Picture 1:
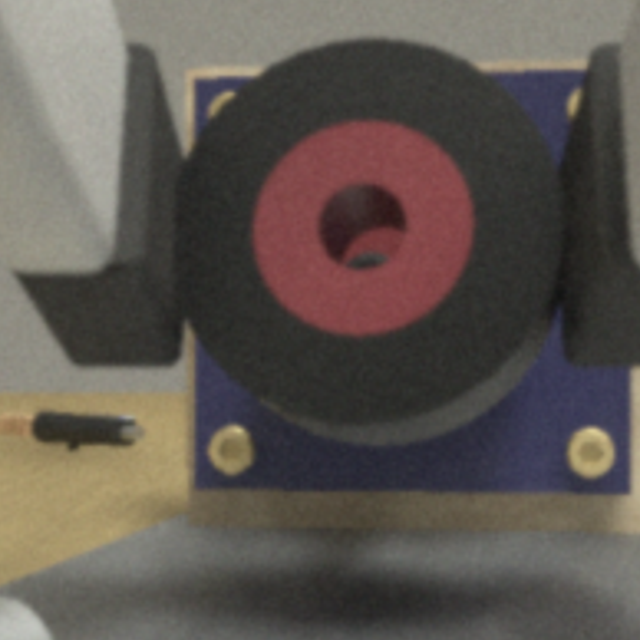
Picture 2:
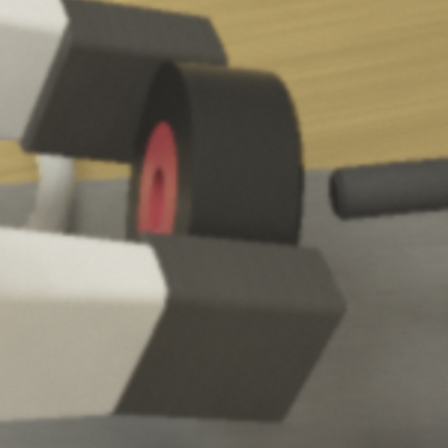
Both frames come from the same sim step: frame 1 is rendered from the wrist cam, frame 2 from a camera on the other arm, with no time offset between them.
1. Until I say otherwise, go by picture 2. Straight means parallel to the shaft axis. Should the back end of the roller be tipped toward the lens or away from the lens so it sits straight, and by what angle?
Away from the lens, 7°
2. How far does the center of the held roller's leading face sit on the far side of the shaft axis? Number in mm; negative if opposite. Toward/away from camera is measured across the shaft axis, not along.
-2
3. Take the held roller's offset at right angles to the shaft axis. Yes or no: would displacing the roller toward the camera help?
No
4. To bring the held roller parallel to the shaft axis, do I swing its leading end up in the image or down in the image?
up
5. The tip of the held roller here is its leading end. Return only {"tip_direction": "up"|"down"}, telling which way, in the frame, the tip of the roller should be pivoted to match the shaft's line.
{"tip_direction": "up"}
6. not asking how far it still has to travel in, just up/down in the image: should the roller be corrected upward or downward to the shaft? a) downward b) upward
b
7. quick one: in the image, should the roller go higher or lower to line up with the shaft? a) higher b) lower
a
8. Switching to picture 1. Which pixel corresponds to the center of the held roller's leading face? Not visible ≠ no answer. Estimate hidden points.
[382, 267]
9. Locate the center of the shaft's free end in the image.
[370, 285]
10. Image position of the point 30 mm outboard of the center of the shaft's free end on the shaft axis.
[329, 268]
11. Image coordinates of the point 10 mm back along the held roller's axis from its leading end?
[367, 237]
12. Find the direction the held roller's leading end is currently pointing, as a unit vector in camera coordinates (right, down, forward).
[0.14, 0.19, 0.97]
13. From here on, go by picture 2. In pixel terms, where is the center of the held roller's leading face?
[262, 206]
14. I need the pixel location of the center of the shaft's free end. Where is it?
[333, 194]
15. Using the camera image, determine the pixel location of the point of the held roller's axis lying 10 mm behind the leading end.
[184, 200]
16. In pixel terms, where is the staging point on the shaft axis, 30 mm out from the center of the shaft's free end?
[97, 217]
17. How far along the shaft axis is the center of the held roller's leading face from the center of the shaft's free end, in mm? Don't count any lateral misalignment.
10 mm
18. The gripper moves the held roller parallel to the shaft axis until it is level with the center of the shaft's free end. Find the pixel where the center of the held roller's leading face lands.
[338, 199]
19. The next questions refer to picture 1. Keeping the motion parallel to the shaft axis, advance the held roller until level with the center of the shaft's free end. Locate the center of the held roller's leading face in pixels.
[392, 273]
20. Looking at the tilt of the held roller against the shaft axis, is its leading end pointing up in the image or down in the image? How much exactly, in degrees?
down, 12 degrees
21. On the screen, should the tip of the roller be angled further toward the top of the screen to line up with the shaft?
Yes
